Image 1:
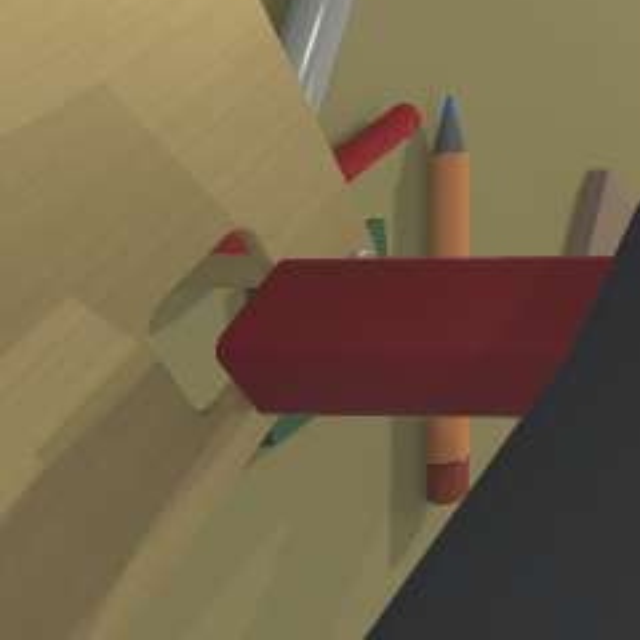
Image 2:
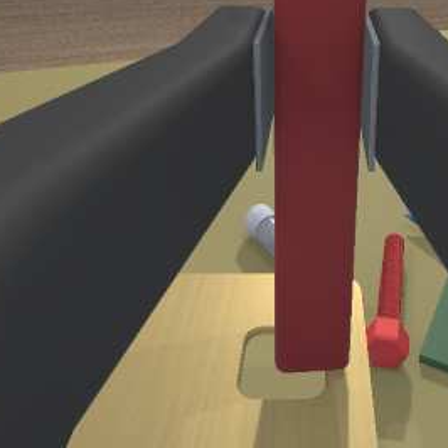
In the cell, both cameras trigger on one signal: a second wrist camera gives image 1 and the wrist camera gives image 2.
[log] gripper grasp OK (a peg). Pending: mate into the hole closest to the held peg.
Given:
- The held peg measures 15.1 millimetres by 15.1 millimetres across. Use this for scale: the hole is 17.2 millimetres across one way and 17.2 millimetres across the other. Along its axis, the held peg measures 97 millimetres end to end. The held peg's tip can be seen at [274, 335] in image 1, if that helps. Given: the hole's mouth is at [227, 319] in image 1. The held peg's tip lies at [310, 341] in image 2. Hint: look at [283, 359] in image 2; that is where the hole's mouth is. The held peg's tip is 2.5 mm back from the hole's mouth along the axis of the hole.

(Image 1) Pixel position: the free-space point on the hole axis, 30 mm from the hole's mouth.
[452, 315]
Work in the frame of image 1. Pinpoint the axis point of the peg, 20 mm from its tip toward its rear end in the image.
[418, 335]
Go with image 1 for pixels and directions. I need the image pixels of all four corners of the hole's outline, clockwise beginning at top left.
[244, 219], [297, 313], [208, 425], [140, 326]
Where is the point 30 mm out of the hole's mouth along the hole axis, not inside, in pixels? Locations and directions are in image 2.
[283, 236]
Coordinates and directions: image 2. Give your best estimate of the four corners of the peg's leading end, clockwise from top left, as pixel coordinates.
[274, 316], [341, 312], [351, 370], [274, 375]
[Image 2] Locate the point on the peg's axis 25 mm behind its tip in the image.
[312, 241]
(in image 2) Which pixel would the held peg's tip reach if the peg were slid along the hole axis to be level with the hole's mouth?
[310, 351]
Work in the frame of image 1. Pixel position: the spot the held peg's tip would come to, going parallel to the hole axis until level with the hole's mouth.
[257, 335]
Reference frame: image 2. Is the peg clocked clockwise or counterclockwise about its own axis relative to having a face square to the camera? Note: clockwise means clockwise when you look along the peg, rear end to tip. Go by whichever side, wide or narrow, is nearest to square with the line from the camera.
counterclockwise
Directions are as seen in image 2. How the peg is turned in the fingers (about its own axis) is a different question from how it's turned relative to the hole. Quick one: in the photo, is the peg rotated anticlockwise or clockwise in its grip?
It's rotated anticlockwise in its grip.
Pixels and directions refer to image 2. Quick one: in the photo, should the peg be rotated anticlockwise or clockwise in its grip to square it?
It should be rotated clockwise in its grip.
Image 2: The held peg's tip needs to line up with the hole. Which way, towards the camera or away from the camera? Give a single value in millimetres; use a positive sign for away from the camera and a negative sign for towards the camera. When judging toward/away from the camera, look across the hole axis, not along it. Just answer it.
-2.0
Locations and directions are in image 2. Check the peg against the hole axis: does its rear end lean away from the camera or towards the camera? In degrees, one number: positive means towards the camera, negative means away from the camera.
1
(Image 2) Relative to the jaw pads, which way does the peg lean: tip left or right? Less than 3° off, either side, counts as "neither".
neither
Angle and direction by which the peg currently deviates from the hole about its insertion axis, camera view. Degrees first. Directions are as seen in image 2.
5° counterclockwise
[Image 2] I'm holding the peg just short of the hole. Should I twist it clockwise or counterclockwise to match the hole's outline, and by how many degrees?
Clockwise, 5 degrees.
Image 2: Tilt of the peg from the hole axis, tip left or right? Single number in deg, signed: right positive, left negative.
0
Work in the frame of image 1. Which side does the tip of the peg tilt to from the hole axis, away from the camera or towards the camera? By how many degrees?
0°
